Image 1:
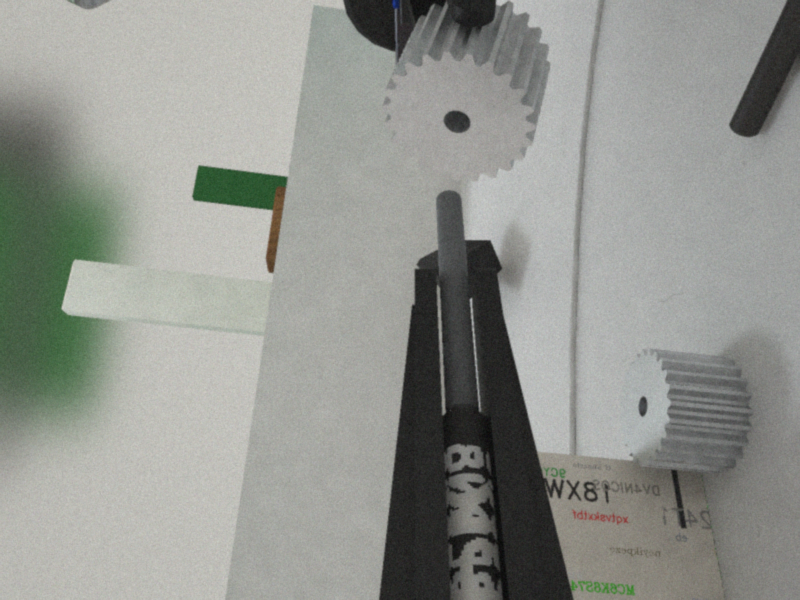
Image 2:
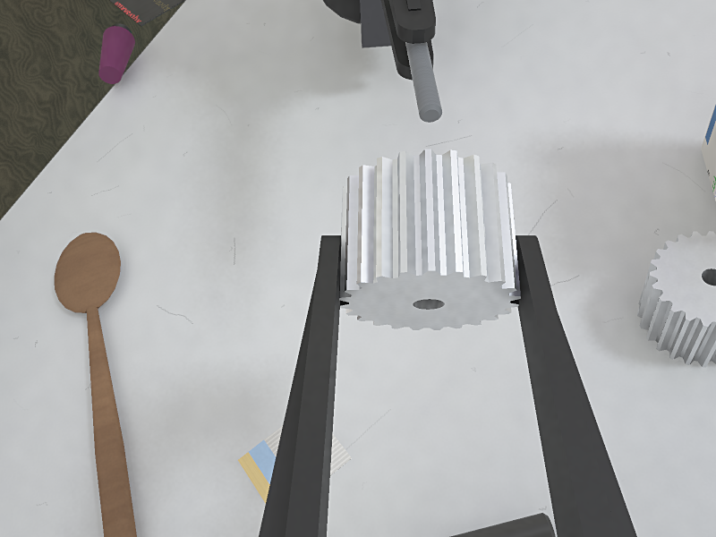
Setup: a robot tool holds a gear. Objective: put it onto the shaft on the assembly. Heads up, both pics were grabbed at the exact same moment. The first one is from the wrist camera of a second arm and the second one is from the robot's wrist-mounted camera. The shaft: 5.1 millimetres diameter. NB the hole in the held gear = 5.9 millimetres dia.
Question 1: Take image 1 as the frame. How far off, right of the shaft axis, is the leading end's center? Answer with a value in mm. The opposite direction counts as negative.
+2.9
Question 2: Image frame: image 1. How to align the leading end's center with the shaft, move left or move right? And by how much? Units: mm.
2.9 mm left
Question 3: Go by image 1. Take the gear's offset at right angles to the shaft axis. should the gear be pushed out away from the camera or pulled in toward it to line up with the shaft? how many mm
pushed out away from the camera, 3.5 mm
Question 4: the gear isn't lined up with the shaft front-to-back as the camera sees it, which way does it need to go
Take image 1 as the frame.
back, away from the camera
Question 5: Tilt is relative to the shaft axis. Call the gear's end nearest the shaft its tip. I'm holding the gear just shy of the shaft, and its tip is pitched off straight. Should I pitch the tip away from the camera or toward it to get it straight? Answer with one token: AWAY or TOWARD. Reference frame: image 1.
TOWARD
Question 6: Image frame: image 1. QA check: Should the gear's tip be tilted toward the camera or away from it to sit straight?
The tip should be tilted 3.6° toward the camera.
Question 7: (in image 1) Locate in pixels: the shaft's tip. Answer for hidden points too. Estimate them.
[448, 197]
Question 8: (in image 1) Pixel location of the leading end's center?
[457, 121]
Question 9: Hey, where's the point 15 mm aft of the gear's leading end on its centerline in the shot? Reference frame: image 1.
[471, 81]
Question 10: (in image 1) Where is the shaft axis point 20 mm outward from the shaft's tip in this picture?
[444, 139]
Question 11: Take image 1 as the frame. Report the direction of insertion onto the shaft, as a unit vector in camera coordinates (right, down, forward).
[0.00, 0.72, -0.70]
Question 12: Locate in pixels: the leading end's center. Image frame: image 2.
[425, 194]
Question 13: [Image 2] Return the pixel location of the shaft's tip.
[431, 115]
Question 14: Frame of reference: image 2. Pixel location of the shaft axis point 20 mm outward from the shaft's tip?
[444, 180]
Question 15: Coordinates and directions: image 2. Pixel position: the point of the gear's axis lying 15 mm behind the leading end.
[427, 263]
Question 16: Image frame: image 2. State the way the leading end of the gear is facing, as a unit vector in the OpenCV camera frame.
[0.01, -0.92, 0.40]
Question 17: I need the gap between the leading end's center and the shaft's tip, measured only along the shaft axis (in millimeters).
21.0
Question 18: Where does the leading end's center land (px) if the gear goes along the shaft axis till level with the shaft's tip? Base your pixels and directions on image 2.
[413, 126]
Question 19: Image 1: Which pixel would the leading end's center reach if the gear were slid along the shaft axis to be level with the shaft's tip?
[462, 182]
